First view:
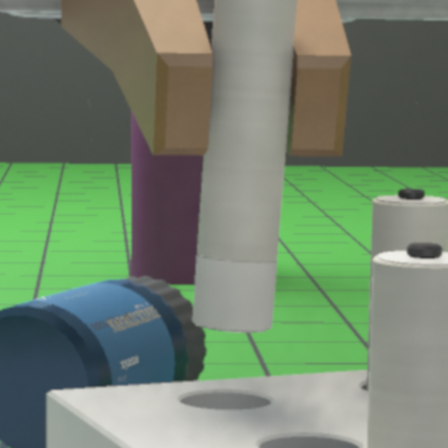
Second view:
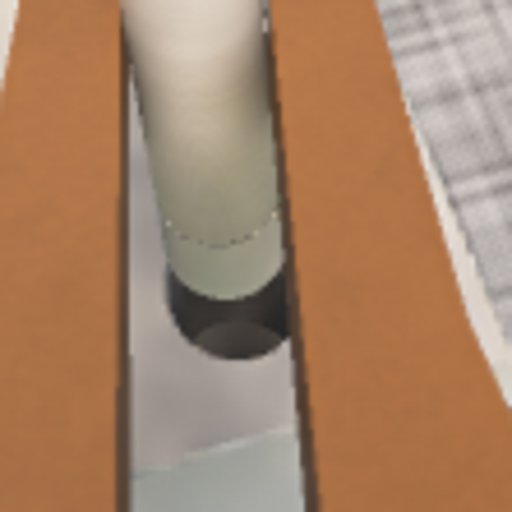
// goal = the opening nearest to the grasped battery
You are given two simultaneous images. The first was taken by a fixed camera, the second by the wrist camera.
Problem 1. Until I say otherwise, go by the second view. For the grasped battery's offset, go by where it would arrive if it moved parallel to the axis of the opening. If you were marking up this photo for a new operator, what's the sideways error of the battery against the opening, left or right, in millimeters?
Left, 0.8 mm
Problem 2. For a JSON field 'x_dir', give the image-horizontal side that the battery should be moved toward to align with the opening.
right
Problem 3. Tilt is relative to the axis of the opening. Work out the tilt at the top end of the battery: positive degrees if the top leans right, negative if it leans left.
-3°
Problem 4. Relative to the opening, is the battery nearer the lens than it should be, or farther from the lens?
Nearer
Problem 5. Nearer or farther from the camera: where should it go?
farther
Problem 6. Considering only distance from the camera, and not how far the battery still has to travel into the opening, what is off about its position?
It is too close to the camera
